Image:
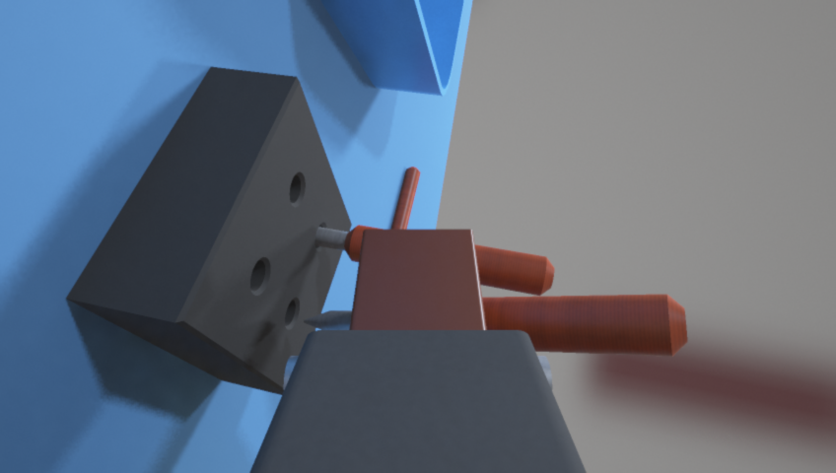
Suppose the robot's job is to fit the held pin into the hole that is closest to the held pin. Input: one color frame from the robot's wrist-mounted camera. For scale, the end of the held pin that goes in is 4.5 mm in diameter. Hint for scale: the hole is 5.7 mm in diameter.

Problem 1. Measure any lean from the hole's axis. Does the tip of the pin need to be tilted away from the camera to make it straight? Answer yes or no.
no
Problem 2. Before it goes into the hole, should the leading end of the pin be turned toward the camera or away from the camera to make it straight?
toward
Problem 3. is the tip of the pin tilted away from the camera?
yes
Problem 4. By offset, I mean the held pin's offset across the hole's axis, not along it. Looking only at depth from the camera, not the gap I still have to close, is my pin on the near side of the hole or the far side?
It's on the near side.
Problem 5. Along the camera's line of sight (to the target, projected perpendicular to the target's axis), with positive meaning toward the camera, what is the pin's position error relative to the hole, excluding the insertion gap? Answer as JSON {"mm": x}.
{"mm": 4.0}
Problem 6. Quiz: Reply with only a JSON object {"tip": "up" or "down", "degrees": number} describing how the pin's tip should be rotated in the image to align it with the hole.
{"tip": "up", "degrees": 9}
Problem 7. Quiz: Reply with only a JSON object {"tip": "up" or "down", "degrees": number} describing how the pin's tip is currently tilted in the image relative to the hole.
{"tip": "down", "degrees": 9}
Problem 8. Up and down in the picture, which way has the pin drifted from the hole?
Down
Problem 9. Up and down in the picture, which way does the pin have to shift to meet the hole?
Up
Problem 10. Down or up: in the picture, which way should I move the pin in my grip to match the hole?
up
